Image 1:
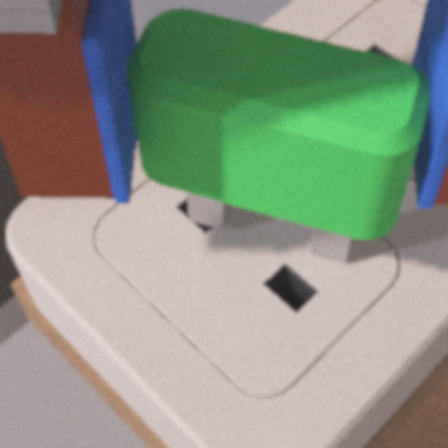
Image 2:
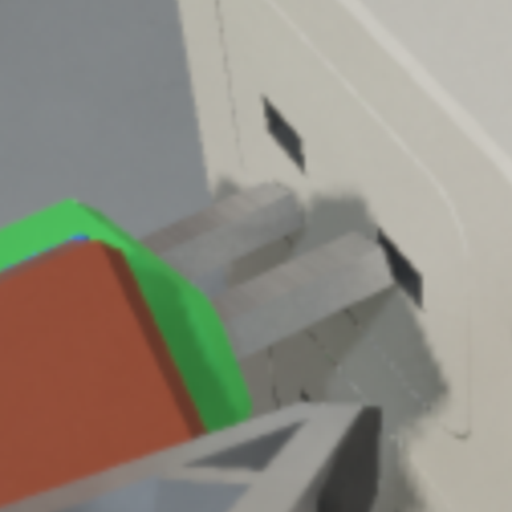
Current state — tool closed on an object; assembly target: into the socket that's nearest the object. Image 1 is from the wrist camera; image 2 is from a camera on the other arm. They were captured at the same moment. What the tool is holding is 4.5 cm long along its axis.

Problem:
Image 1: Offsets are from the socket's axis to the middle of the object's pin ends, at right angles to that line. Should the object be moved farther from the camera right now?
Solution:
No
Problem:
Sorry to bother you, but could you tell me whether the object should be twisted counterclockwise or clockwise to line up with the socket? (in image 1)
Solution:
Clockwise
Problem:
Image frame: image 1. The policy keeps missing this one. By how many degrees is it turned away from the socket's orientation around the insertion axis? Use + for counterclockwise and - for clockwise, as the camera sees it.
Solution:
27°
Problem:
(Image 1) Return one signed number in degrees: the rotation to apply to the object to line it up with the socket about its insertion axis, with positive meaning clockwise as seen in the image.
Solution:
27
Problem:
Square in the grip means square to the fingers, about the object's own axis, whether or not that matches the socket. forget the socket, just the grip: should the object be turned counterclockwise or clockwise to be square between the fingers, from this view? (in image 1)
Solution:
counterclockwise
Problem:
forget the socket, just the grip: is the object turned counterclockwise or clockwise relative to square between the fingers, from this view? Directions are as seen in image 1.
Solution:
clockwise
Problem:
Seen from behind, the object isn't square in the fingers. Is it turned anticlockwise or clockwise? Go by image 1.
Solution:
clockwise
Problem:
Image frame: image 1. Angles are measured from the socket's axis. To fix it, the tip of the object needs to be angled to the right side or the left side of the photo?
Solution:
It needs to be angled to the right side.
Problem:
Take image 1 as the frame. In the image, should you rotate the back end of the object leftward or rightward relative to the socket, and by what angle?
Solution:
Leftward, 2°
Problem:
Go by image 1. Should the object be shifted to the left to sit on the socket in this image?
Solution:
Yes
